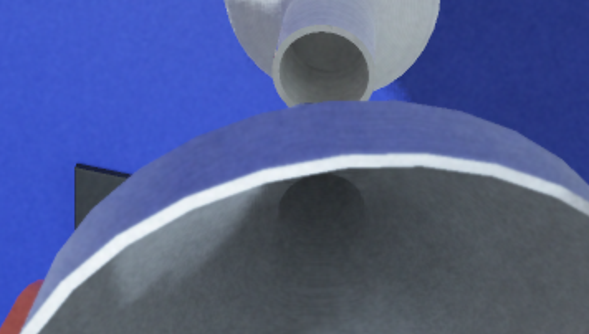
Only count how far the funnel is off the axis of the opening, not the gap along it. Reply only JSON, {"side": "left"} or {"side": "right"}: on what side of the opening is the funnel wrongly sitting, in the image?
{"side": "left"}
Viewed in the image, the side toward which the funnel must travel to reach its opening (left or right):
Right
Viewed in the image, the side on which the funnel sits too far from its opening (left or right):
Left
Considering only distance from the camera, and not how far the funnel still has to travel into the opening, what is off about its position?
It is too far from the camera
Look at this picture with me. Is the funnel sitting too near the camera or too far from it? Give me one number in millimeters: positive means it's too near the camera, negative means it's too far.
-3 mm
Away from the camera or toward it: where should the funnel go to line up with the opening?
Toward it
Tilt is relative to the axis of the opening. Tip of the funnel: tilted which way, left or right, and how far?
7° to the left
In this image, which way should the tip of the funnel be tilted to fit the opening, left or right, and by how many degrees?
Right, 7 degrees
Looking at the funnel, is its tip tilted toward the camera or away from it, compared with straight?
away
